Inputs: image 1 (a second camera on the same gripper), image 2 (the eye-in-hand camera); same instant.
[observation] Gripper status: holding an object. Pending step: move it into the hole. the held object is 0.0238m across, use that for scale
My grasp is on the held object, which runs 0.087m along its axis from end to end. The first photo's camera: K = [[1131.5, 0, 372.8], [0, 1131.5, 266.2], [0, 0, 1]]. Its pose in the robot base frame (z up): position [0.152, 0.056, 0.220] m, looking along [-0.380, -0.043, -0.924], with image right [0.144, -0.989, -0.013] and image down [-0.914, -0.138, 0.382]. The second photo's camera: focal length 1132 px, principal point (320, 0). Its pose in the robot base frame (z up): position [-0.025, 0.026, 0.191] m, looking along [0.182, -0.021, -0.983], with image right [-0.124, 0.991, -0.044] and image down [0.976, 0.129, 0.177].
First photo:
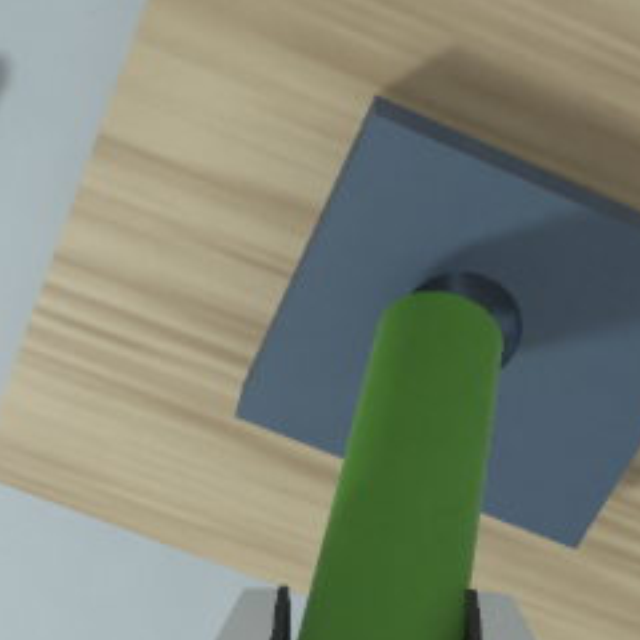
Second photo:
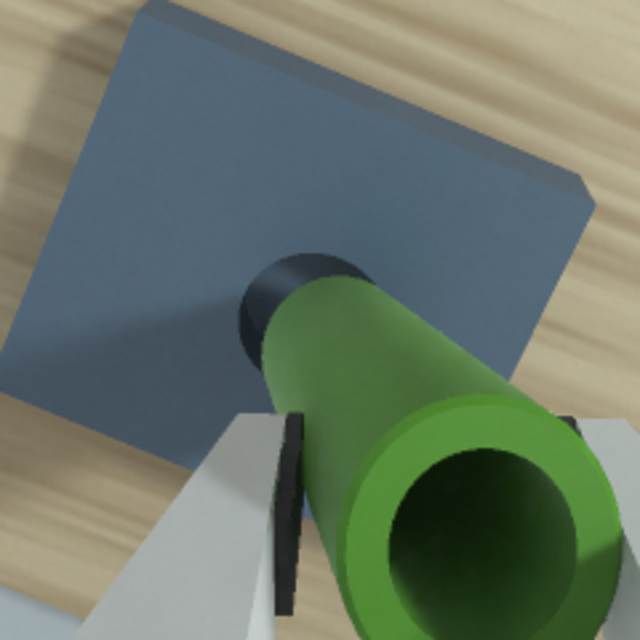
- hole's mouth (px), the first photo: (459, 329)
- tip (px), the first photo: (439, 339)
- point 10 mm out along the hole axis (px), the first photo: (462, 352)
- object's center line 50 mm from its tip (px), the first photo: (397, 557)
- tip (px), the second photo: (338, 354)
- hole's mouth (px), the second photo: (313, 324)
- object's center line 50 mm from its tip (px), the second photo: (398, 434)
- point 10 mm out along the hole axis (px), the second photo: (309, 353)
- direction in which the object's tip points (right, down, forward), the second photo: [-0.12, 0.13, 0.98]
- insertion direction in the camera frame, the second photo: [0.04, -0.18, 0.98]
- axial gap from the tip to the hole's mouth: 7.3 mm
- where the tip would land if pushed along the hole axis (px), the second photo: (339, 332)
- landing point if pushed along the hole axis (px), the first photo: (438, 322)
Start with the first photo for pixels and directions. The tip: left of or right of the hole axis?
left
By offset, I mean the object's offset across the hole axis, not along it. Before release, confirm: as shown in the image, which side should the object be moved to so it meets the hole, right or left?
Right
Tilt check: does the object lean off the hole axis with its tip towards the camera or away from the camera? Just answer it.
towards
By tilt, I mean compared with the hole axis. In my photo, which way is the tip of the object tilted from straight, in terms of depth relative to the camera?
Toward the camera
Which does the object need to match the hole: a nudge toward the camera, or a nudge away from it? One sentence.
It needs a nudge away from the camera.
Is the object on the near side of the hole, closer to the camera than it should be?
Yes
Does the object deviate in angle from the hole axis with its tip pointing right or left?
right
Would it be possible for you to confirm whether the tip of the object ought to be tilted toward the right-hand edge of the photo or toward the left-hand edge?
It ought to be tilted toward the left-hand edge.
